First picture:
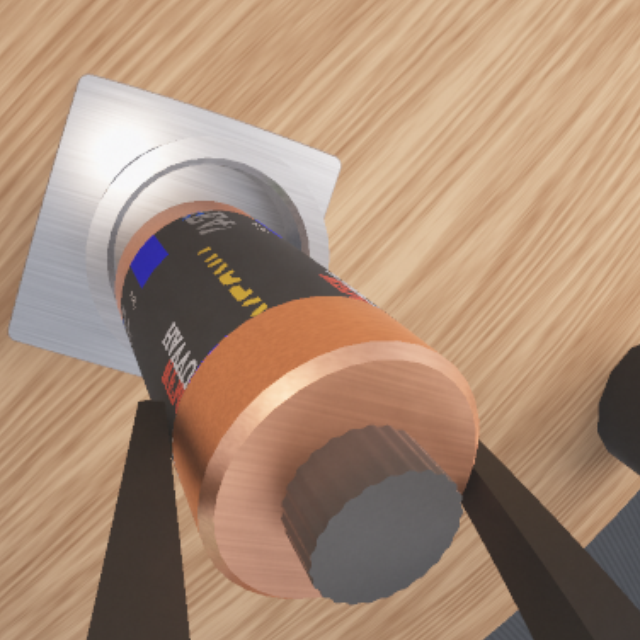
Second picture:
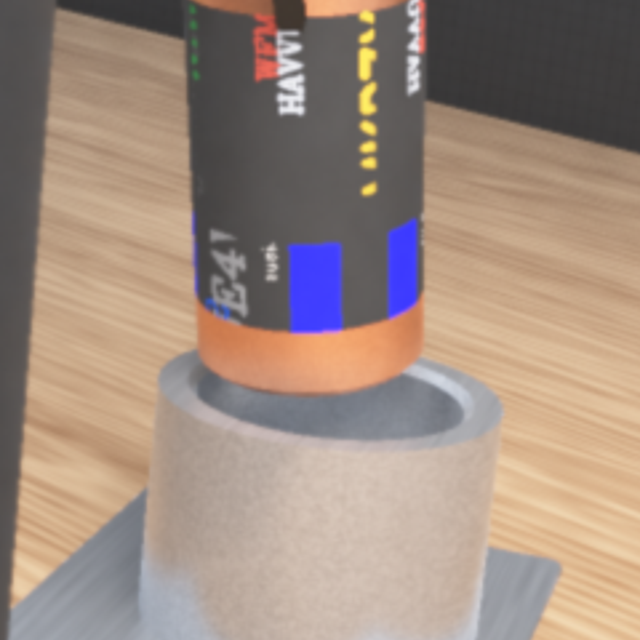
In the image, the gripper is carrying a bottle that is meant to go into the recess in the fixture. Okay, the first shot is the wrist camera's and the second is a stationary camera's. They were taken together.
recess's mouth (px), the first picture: (210, 261)
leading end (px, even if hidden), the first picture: (197, 282)
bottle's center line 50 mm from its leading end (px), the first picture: (251, 351)
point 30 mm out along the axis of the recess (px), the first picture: (226, 280)
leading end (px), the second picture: (311, 351)
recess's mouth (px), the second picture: (331, 390)
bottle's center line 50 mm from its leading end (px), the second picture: (307, 135)
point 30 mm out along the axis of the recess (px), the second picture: (345, 258)
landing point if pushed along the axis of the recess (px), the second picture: (308, 382)
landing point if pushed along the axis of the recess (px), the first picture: (195, 277)
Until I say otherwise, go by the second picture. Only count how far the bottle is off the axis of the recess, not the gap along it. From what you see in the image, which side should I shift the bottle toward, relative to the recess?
The right
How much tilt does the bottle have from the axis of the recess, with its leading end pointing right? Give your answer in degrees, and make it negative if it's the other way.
6
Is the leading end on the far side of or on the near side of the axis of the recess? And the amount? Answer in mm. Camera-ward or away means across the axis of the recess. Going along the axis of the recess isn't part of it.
far side, 4.3 mm
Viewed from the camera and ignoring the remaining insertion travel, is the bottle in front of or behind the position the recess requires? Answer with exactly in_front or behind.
behind
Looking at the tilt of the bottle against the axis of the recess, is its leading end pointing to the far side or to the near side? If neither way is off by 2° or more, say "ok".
far side
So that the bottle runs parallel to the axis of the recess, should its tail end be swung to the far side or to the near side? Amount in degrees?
far side, 8°
